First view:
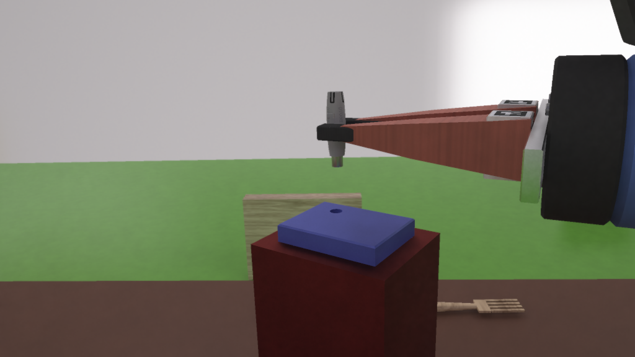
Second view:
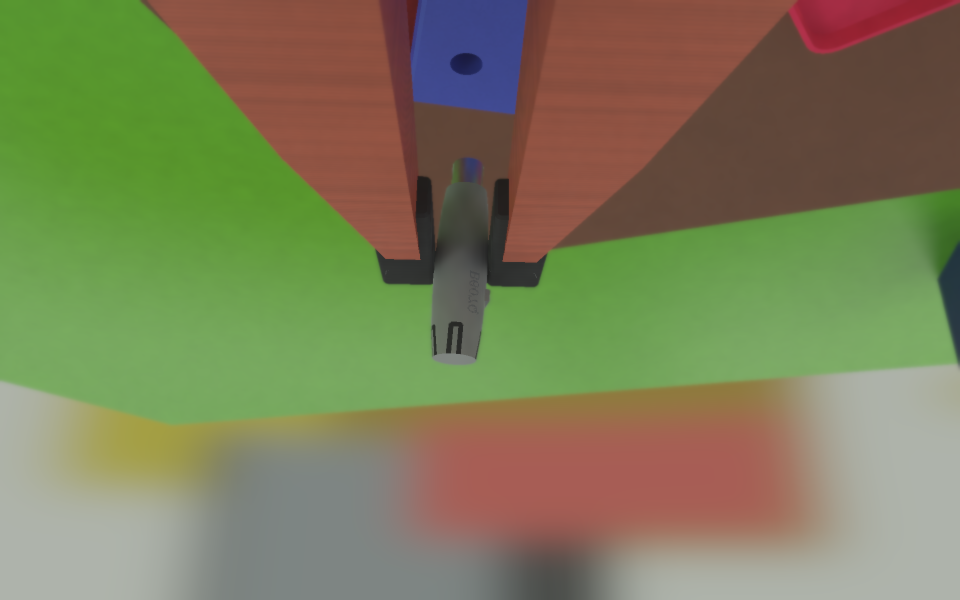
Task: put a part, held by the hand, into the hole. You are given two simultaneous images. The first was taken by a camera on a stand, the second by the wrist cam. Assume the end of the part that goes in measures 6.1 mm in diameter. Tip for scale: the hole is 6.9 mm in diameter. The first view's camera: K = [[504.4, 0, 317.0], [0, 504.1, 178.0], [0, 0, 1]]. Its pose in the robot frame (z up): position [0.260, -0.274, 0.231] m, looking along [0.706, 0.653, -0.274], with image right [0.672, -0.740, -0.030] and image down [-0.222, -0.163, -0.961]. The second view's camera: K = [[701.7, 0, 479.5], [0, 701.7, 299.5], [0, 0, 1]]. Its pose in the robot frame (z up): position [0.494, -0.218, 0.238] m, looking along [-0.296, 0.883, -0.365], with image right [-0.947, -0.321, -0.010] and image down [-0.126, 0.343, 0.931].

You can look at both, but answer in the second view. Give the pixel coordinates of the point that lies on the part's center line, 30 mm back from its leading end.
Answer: [457, 309]
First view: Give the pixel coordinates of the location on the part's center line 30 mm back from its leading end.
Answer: [335, 109]
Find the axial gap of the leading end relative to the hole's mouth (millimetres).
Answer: 25.9 mm
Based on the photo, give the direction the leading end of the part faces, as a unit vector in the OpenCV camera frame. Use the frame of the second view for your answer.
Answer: [0.06, -0.94, 0.34]
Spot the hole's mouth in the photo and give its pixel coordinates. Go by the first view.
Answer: [336, 211]
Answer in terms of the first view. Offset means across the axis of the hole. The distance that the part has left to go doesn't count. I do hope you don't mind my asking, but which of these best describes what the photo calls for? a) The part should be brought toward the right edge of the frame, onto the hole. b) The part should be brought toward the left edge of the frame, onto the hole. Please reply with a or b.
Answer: b
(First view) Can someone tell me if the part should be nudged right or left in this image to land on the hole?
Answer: It should be nudged left.
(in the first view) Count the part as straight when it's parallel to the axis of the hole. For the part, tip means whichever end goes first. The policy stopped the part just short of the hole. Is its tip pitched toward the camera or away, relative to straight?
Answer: Its tip is pitched toward the camera.
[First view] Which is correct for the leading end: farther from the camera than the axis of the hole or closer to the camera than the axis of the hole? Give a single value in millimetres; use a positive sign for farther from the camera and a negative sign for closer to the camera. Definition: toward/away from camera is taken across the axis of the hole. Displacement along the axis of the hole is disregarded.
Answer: -1.4
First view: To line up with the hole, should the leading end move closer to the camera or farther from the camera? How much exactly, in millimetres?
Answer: farther, 1.4 mm
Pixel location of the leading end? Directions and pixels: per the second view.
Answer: [468, 165]
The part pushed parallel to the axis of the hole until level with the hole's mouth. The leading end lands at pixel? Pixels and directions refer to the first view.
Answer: [338, 211]
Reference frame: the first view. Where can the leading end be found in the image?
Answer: [337, 166]
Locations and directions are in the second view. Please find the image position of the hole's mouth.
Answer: [466, 64]
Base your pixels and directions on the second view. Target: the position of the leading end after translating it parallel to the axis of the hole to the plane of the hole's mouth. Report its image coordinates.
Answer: [470, 59]
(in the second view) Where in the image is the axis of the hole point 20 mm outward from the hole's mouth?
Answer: [464, 144]
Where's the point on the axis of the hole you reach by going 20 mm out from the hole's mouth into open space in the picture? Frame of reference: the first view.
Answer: [335, 176]
